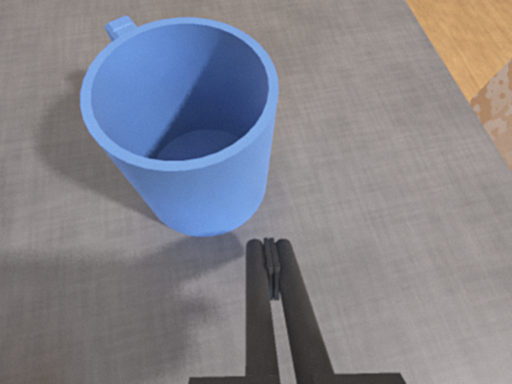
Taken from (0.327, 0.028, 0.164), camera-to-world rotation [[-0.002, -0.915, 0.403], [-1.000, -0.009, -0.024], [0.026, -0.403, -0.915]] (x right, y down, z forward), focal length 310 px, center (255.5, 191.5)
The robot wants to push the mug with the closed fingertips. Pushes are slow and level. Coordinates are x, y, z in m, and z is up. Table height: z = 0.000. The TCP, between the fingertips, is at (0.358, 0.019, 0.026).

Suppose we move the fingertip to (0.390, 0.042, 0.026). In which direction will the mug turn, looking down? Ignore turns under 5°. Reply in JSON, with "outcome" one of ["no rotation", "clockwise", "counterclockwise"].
{"outcome": "no rotation"}

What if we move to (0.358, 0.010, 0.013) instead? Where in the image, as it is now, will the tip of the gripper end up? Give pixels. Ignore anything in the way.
(286, 257)

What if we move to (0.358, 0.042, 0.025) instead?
(218, 251)
